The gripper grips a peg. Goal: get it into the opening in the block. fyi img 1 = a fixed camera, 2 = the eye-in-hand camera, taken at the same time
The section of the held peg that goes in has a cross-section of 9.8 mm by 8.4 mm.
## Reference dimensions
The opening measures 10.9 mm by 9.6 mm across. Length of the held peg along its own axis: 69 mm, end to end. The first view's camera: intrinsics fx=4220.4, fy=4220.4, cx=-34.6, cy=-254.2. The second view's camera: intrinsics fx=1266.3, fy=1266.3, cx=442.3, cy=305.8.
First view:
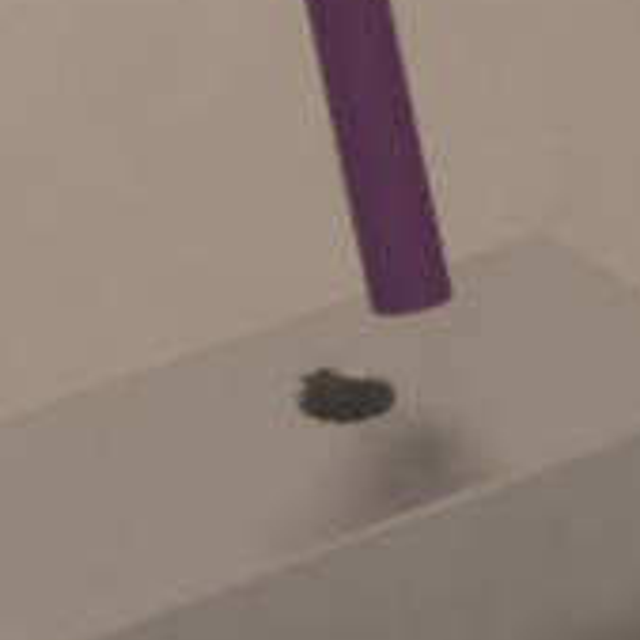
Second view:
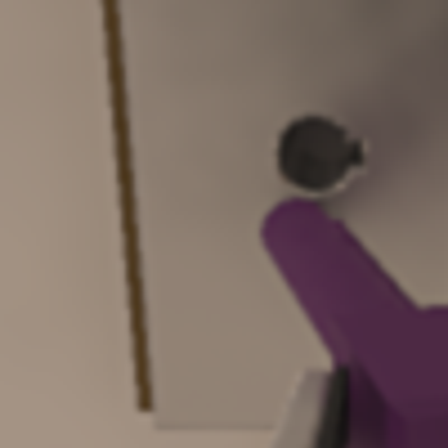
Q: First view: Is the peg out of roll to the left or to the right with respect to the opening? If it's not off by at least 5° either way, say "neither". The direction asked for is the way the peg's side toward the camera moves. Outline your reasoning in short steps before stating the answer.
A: Across its tip, its midline runs from (377, 315) to (447, 292)
Matched to the opening, that would run from (377, 315) to (446, 291)
So it's rolled about 1° to the left
So: neither

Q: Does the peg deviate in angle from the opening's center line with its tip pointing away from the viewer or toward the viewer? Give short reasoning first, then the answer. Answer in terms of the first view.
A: If it were straight, the peg would be seen about 62° from end-on
It's seen about 77° from end-on
Its rear end leans 77 - 62 = 15° away from the viewer, so its tip points toward the viewer
So: toward

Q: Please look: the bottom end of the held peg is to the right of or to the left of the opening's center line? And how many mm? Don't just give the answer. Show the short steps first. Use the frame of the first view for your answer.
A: Tip at (412, 303), opening at (346, 397)
Gap along the axis ≈ 8.9 mm
Pushed straight in, it lands at (417, 381)
Its miss has a component of 72.1 px to the right
Scale that way ≈ 9.88 px/mm
Offset = 72.1 / 9.88 = 7.3 mm
So: right, 7.3 mm

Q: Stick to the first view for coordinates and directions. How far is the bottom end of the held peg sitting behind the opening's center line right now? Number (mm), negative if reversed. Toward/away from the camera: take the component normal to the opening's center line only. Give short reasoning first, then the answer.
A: The first view: tip at (412, 303), opening at (346, 397)
The second view: tip at (295, 232), opening at (314, 155)
Let g be the gap along the axis, d the offset away from the first view's camera, and s the offset to the right in the first view
s ≈ 7.3 mm
In the first view it looks 8.9 mm out along the axis: 0.87 g + 0.49 d = 8.9
In the second view it looks 2.1 mm across the axis (right is positive): 1.0 d - 0.04 s = 2.1
Solving: g = 8.9 mm, d = 2.4 mm
So: 2.4

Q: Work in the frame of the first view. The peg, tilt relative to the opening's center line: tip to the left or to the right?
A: right

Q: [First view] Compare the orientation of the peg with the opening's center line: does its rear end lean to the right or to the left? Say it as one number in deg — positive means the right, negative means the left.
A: -8
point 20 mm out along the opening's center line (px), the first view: (333, 221)
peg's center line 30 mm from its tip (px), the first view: (350, 16)
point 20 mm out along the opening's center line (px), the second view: (296, 190)
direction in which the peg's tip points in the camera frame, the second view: [-0.29, -0.30, 0.91]
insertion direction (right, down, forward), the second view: [0.00, -0.30, 0.95]
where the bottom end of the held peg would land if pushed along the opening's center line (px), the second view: (303, 214)

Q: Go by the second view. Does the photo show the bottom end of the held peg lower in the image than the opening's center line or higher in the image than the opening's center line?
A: lower

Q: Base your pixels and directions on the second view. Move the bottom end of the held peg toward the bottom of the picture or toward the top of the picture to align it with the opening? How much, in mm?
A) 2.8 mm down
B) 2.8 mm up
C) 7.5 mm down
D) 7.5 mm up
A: D
